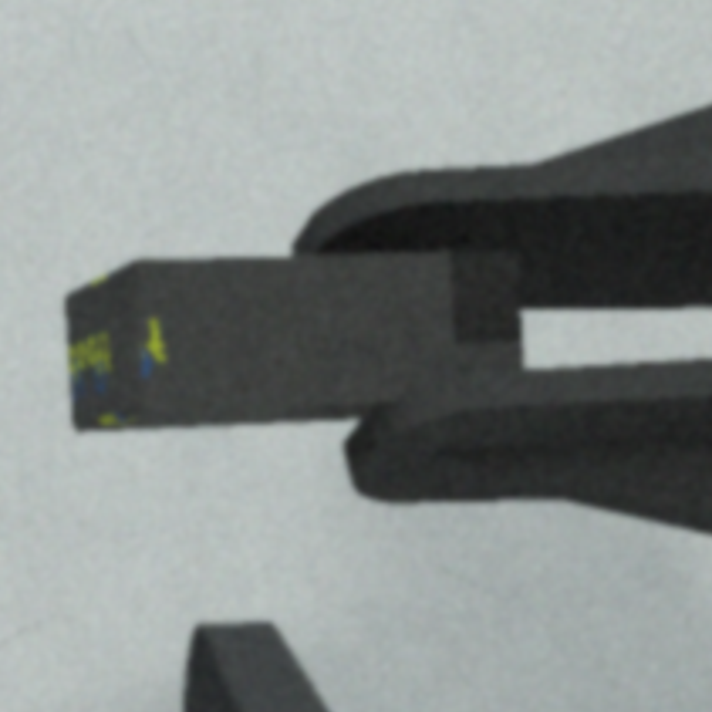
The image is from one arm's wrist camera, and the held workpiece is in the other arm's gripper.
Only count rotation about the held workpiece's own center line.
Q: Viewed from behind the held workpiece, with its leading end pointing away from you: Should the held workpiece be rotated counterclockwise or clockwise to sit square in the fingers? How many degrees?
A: clockwise, 23°
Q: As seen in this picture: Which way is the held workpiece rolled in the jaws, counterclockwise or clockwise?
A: clockwise
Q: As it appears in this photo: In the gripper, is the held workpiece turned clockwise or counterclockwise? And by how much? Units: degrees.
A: clockwise, 23°
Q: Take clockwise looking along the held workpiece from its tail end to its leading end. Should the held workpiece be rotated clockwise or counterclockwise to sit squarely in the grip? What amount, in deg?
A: clockwise, 23°
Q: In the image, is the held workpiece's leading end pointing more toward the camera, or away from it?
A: toward
